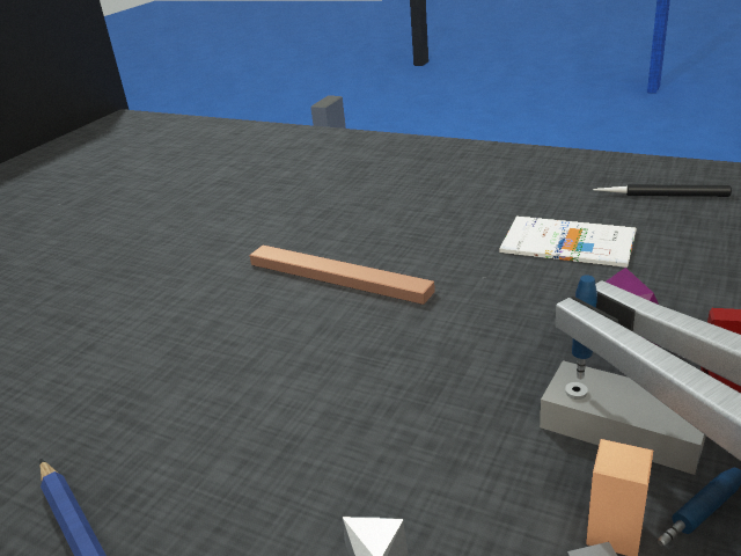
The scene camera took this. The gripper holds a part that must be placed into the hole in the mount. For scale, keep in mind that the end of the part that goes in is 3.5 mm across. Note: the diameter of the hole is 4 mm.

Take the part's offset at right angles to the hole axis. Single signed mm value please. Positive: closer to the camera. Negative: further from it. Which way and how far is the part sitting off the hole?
-1.6
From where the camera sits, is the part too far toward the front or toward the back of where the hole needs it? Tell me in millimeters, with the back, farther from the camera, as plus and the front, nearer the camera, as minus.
+1.6 mm
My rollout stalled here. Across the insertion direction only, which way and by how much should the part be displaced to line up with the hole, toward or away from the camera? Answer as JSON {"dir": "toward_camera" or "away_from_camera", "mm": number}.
{"dir": "toward_camera", "mm": 1.6}
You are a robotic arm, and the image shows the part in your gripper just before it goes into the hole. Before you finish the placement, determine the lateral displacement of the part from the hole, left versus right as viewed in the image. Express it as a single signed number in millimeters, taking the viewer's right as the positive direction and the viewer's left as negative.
+1.3 mm
